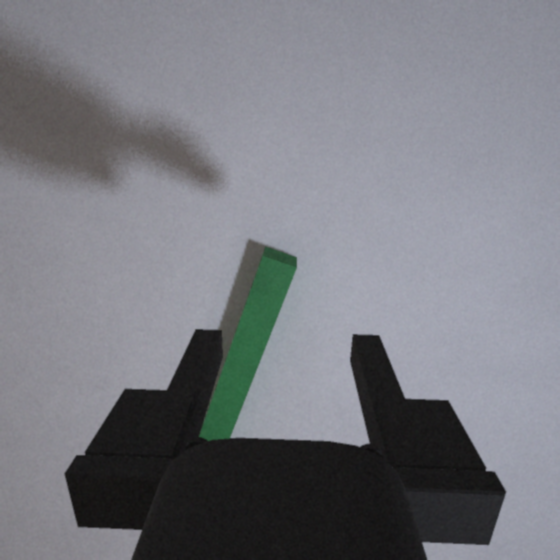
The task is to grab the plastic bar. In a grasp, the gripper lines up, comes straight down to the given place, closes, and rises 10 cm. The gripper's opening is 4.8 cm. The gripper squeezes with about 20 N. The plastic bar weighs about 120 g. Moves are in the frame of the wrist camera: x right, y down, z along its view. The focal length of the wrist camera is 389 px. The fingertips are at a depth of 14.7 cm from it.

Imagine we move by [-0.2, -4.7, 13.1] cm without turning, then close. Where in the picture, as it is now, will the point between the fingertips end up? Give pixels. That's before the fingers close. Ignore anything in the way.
[280, 248]

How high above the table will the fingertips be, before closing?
0.4 cm

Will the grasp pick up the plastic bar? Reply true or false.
false

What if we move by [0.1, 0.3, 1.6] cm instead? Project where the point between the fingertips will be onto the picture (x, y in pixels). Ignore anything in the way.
[289, 343]

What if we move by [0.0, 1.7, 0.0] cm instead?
[286, 389]

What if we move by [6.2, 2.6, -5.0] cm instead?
[537, 479]

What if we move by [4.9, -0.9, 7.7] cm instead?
[369, 305]

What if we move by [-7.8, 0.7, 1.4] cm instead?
[98, 355]

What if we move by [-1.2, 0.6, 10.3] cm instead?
[265, 326]

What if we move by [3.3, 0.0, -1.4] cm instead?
[383, 349]

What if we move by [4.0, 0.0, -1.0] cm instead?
[400, 348]
